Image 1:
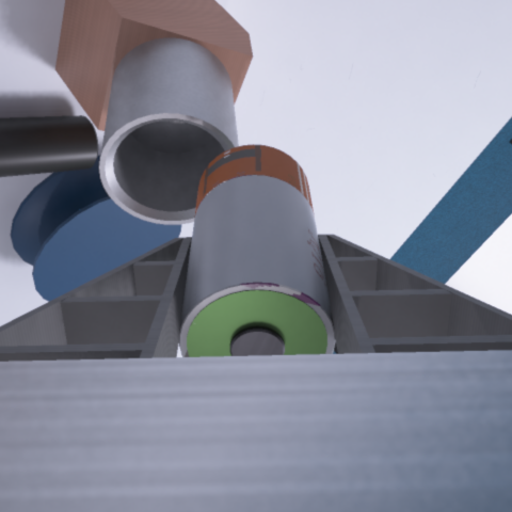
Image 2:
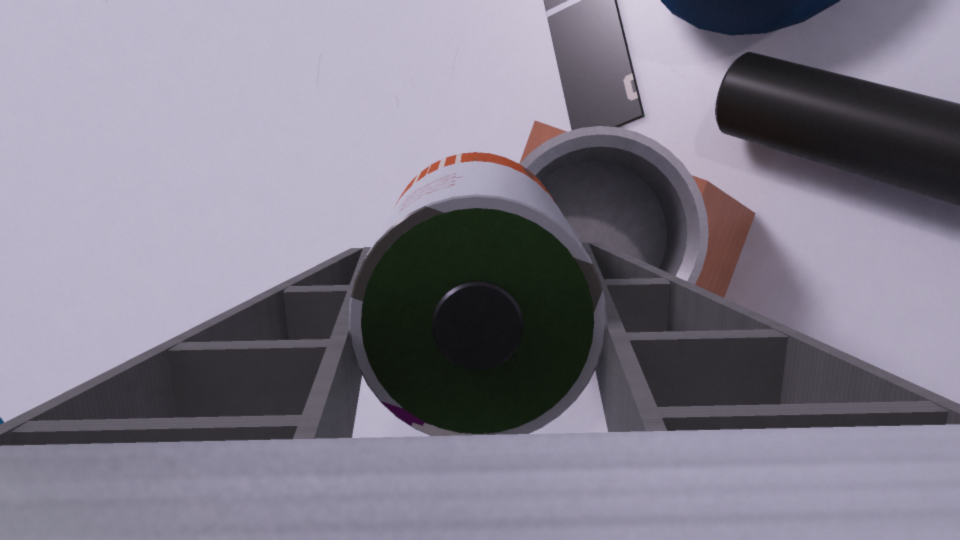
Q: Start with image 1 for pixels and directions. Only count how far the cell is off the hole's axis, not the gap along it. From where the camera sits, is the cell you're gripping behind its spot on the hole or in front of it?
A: In front
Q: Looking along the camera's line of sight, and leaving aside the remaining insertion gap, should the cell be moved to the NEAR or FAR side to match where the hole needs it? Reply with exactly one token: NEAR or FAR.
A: FAR
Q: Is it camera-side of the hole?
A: Yes.
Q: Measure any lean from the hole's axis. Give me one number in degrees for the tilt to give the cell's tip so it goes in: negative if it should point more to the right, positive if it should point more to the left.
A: +4.3°
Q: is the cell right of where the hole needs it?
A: yes
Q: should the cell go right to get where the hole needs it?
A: no
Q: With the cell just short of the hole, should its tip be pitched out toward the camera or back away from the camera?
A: Out toward the camera
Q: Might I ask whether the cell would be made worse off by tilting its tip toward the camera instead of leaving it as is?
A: No
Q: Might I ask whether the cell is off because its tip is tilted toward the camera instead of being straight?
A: No
